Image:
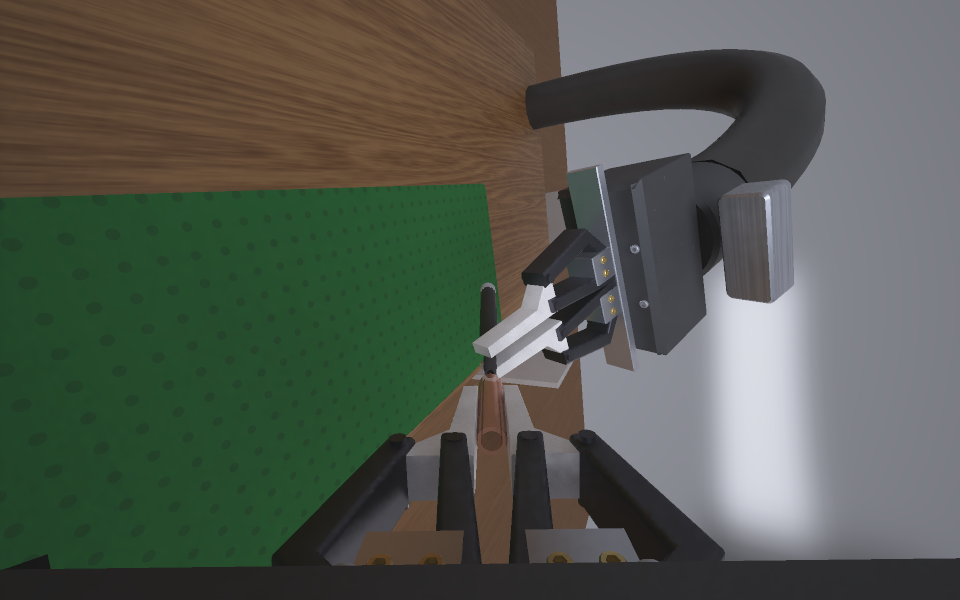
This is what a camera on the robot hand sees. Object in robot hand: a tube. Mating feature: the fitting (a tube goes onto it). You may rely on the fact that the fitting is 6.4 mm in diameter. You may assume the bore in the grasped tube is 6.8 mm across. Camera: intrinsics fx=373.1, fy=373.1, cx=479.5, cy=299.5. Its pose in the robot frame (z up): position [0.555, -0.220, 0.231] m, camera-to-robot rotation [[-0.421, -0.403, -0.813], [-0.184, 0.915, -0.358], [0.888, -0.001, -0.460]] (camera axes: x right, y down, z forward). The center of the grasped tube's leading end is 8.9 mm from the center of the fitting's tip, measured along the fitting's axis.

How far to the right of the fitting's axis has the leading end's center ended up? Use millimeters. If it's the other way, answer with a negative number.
0.0
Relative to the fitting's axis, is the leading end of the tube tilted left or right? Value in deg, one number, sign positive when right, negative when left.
0
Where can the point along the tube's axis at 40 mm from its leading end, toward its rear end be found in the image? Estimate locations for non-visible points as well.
(491, 436)
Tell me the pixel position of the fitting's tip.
(490, 373)
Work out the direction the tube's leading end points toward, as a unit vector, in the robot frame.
[-0.73, -0.53, -0.43]
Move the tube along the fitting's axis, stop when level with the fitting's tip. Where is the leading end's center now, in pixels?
(490, 373)
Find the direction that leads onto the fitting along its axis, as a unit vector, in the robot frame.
[-0.64, -0.64, -0.42]
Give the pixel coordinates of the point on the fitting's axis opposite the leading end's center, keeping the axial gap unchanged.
(490, 384)
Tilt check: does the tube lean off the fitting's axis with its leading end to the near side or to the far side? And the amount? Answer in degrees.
Far side, 8°
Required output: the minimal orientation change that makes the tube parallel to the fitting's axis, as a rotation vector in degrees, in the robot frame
[-3, -2, 8]
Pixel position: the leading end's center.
(490, 384)
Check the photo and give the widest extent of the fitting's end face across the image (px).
11 px
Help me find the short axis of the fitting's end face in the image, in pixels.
10 px
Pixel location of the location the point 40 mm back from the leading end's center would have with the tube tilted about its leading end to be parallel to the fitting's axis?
(492, 452)
